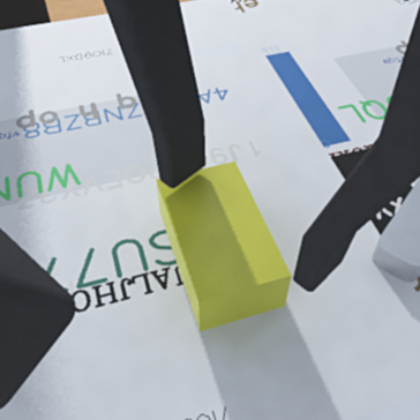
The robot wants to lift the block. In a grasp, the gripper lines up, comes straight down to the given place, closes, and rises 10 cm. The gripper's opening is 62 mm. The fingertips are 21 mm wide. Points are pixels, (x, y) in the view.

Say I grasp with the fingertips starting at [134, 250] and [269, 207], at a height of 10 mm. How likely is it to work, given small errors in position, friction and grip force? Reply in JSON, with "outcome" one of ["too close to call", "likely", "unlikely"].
{"outcome": "likely"}
